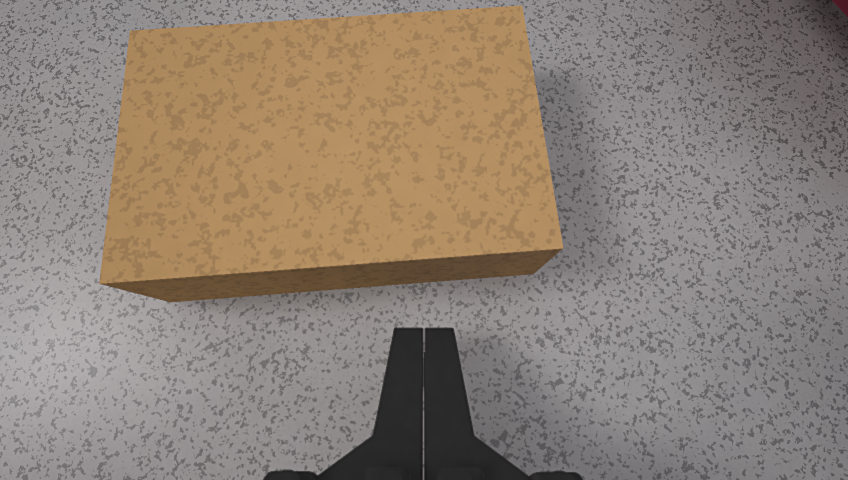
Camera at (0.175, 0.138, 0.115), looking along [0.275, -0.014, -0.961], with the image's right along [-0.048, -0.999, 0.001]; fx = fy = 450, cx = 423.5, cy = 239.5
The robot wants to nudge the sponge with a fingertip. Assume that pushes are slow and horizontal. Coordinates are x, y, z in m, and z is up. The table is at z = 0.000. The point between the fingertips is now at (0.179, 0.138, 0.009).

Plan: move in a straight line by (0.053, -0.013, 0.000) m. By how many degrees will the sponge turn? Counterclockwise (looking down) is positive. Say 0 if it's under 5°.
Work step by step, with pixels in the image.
The push goes from (423, 350) to (462, 141).
In the image, it goes mostly up.
The center of mass is at (341, 158). Projected to the push's height, it's at (343, 165).
The push's line passes right of the center of mass.
Pushing up, right of the center of mass, turns it counterclockwise.
Answer: 34
